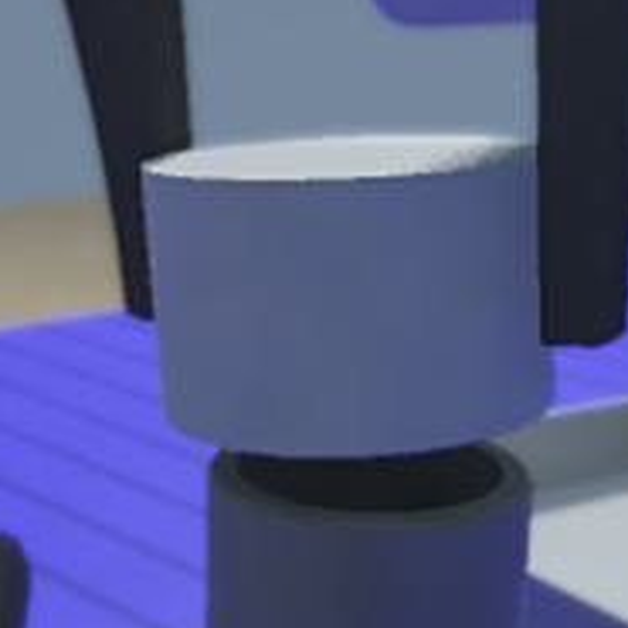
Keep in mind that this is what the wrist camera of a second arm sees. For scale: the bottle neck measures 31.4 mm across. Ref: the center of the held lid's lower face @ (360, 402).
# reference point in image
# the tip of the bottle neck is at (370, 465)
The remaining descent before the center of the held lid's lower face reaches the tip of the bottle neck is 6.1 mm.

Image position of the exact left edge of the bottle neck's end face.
(212, 459)

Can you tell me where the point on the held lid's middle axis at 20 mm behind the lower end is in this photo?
(350, 188)

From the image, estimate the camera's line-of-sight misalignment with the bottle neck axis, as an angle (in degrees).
71 degrees

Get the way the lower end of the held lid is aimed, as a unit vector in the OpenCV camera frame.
[0.04, 0.95, 0.30]

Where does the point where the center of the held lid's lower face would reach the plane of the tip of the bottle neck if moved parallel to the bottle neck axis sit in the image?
(358, 463)

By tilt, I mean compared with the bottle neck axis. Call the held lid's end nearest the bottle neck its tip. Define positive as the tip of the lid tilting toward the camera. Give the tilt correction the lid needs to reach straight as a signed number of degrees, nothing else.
-2
